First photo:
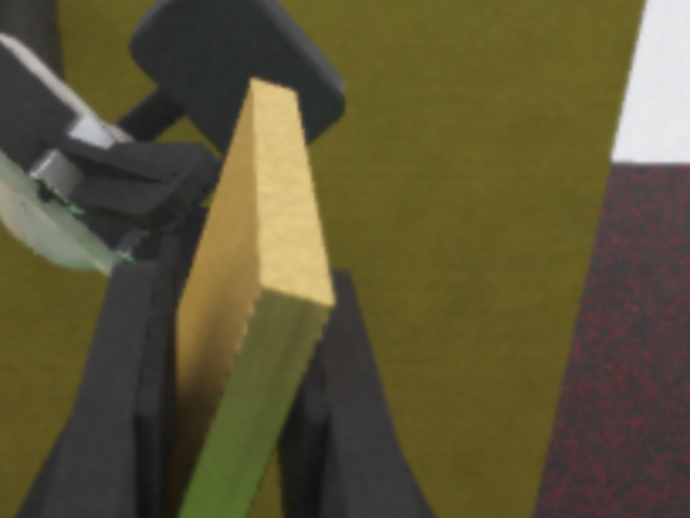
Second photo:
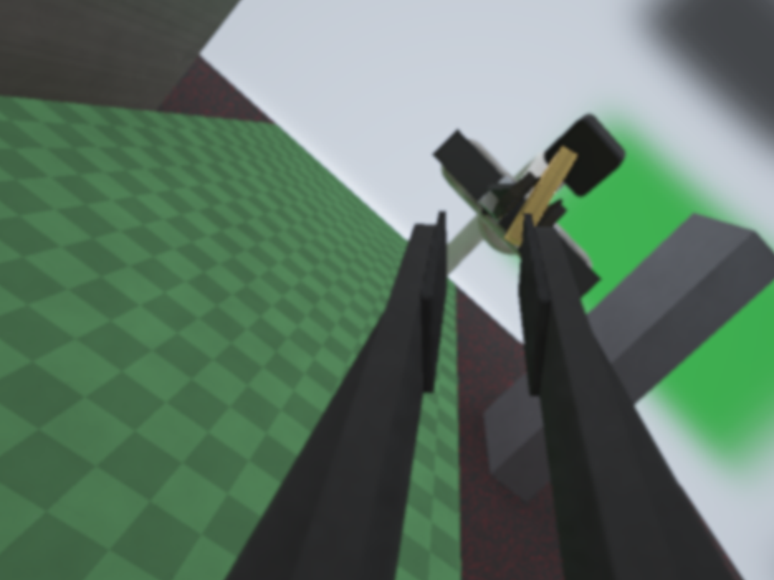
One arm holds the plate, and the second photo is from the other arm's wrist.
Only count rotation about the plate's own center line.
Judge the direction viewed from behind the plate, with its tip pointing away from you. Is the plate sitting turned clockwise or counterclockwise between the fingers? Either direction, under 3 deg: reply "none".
clockwise
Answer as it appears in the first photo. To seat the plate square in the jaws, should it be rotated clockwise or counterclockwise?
counterclockwise
